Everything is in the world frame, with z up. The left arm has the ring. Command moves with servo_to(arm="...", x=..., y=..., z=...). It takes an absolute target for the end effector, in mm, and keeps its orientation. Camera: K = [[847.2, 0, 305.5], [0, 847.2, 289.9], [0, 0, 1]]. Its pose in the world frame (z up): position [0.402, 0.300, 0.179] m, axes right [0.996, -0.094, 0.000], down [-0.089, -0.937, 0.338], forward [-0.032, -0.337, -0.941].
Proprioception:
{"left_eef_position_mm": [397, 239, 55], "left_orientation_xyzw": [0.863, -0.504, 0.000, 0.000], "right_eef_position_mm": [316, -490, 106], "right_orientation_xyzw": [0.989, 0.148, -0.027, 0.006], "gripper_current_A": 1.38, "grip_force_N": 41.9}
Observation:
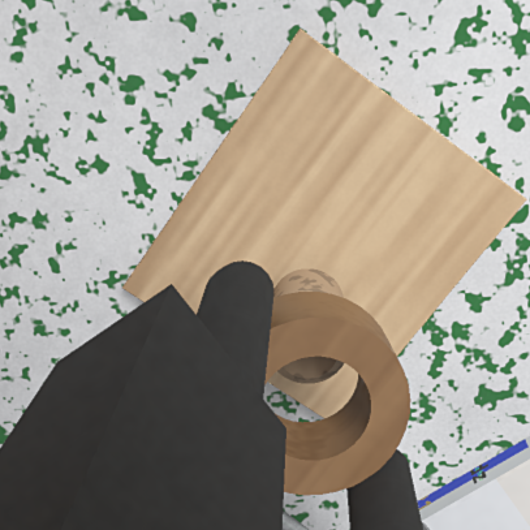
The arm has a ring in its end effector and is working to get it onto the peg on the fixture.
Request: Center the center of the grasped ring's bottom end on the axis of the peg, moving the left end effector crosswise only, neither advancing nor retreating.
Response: servo_to(arm="left", x=397, y=240, z=55)

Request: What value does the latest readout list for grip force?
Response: 41.9 N
